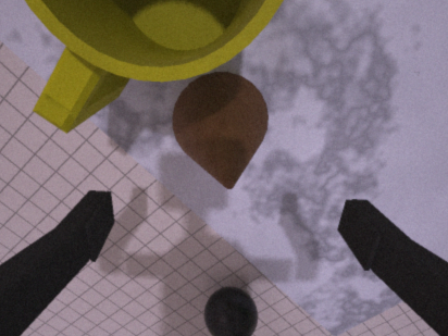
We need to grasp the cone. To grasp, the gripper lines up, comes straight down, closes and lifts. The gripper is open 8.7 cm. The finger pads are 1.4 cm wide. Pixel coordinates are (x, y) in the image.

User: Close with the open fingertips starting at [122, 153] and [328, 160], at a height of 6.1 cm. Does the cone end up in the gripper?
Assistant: Yes.
